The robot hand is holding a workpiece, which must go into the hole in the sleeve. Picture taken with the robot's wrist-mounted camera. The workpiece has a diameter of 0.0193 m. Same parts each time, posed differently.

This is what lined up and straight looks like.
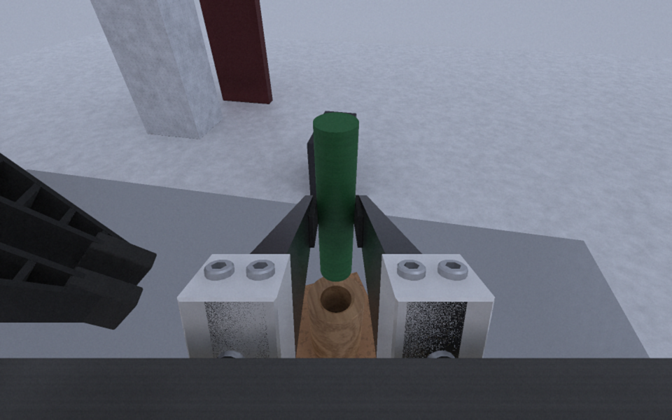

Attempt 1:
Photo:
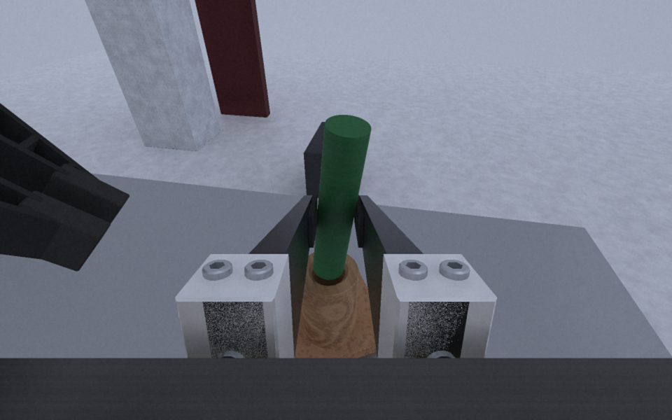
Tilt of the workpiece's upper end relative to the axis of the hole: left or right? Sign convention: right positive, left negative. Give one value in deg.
+6

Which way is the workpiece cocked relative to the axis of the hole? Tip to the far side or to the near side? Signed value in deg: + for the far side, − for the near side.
+6

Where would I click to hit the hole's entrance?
[328, 270]

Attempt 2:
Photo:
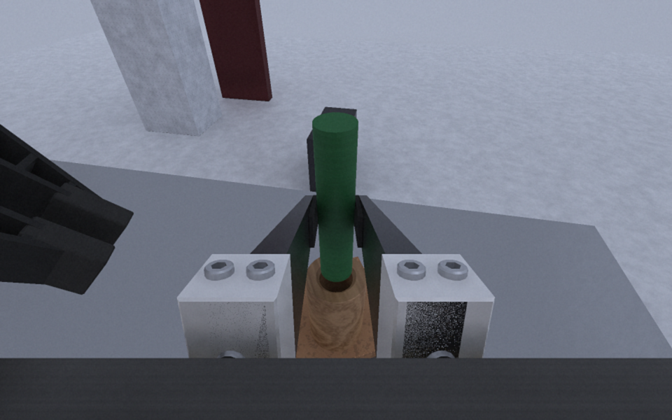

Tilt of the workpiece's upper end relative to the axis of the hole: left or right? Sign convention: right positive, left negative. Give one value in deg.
0

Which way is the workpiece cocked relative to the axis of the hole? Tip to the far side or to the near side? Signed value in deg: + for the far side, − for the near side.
0

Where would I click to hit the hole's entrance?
[336, 276]

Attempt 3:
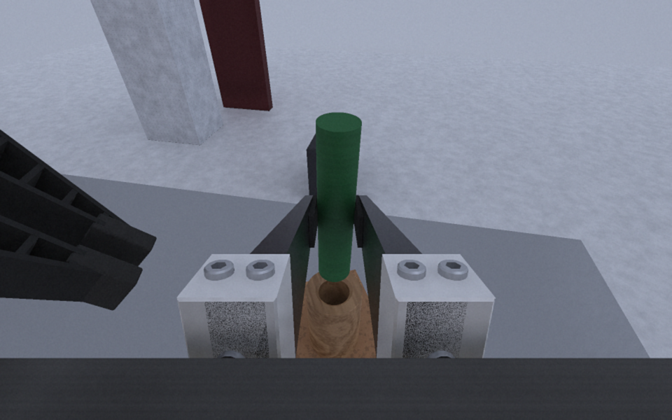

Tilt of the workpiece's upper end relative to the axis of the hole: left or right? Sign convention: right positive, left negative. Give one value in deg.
+1

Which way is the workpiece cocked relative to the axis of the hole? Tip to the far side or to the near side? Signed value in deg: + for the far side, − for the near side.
+1

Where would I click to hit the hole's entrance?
[334, 289]

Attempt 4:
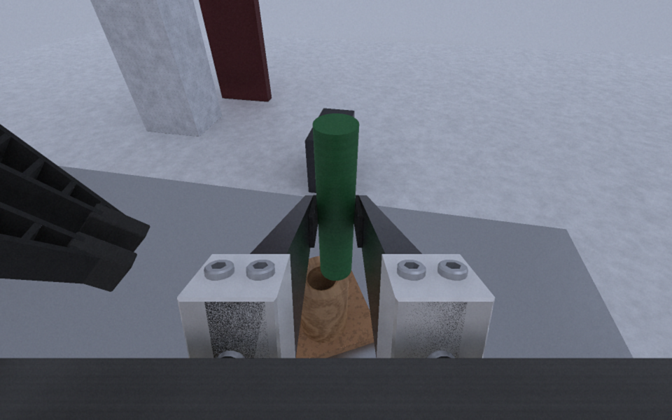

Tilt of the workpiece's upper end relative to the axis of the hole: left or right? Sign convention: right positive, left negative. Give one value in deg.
0

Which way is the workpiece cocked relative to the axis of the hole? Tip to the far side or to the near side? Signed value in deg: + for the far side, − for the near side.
+1

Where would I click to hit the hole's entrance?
[321, 276]

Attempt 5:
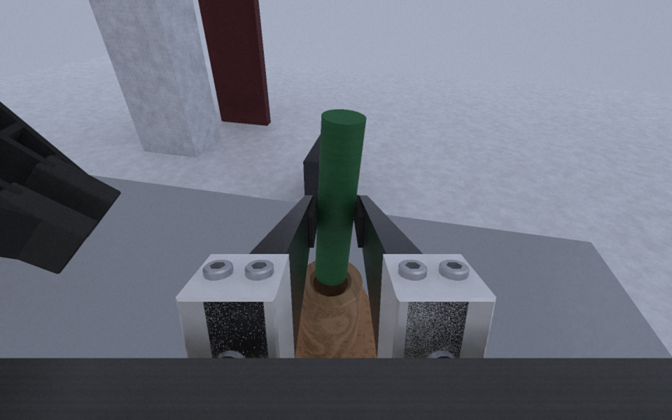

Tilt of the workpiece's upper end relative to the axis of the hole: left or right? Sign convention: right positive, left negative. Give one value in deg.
+2

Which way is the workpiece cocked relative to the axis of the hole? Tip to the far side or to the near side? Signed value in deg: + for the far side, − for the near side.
0

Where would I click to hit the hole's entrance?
[330, 280]

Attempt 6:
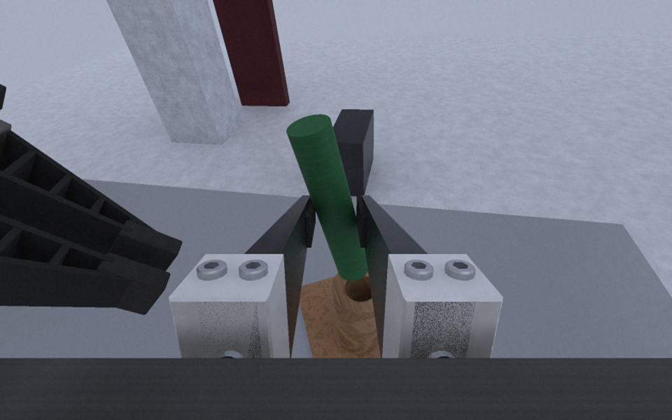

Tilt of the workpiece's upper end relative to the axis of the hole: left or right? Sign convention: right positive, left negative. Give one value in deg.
-9

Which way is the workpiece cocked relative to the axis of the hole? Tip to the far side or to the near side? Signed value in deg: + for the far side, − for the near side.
0

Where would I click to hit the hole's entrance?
[360, 286]

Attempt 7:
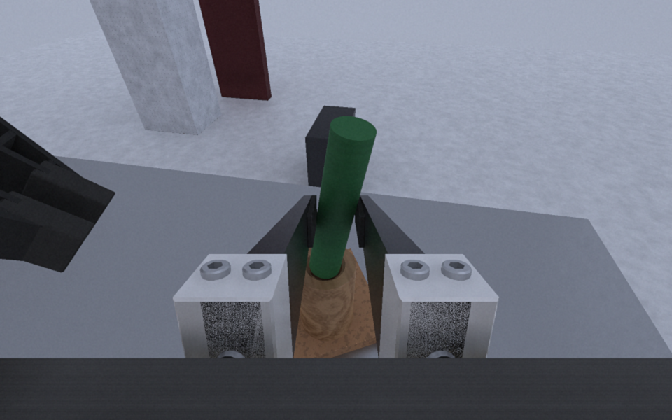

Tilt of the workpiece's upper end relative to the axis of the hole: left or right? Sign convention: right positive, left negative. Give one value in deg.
+8

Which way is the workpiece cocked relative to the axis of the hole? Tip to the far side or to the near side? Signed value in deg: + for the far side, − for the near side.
+4

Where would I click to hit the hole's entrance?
[325, 264]
